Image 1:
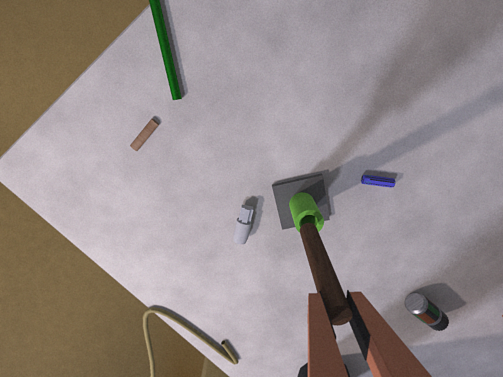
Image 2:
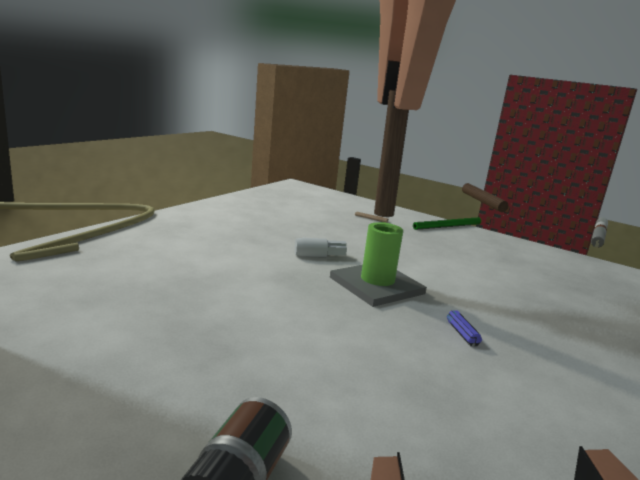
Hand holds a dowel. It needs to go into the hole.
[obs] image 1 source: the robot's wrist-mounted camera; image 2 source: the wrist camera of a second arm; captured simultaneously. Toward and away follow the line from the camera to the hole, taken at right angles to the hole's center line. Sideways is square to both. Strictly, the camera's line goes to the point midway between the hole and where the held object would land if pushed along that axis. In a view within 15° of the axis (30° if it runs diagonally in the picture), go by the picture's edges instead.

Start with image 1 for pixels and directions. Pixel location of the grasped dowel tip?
(308, 230)
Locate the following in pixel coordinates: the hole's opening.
(309, 223)
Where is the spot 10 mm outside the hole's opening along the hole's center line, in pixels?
(312, 229)
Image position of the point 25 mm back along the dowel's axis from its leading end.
(315, 249)
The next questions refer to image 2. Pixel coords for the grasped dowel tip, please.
(383, 214)
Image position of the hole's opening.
(385, 228)
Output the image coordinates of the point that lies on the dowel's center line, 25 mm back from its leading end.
(388, 177)
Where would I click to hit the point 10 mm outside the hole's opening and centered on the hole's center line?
(388, 213)
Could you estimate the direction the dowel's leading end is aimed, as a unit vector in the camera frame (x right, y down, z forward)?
[-0.09, 0.94, 0.34]
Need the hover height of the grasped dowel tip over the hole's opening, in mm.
8.9 mm
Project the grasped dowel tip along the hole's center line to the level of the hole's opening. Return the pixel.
(382, 226)
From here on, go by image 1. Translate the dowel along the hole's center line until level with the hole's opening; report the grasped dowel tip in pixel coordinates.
(306, 224)
